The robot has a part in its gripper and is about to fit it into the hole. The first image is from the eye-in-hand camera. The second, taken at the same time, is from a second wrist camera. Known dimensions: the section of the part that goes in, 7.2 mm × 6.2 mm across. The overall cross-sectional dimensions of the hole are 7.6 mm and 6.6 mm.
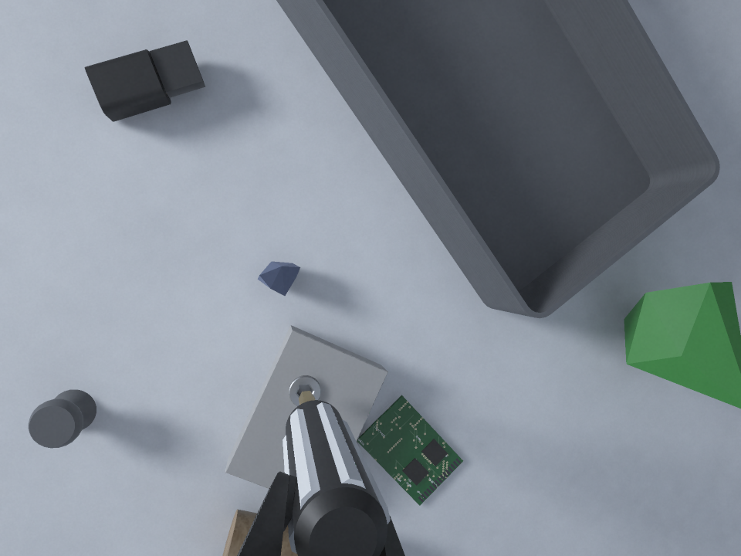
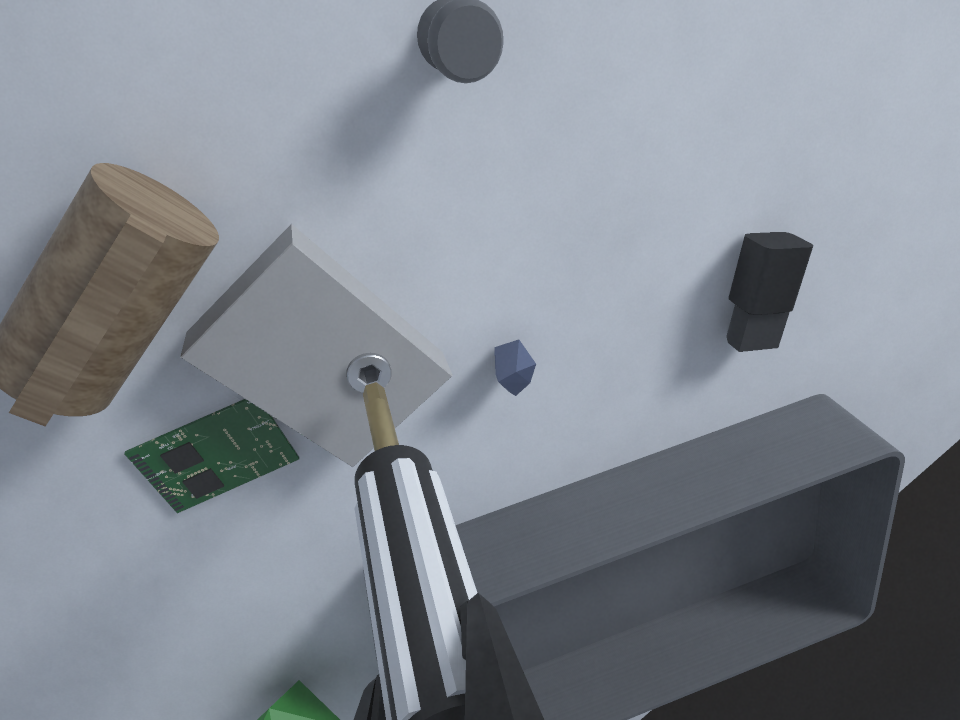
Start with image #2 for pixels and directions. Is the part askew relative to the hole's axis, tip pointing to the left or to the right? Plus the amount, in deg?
0 degrees
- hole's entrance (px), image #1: (305, 392)
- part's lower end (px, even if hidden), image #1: (306, 397)
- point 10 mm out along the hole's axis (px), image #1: (306, 397)
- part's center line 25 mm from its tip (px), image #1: (310, 414)
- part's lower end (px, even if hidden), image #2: (373, 390)
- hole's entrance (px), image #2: (369, 375)
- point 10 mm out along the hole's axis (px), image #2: (373, 391)
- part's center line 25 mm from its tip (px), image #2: (384, 436)
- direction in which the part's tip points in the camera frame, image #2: [-0.26, -0.50, 0.83]
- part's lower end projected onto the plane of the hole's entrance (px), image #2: (369, 375)
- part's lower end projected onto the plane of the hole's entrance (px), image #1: (305, 392)
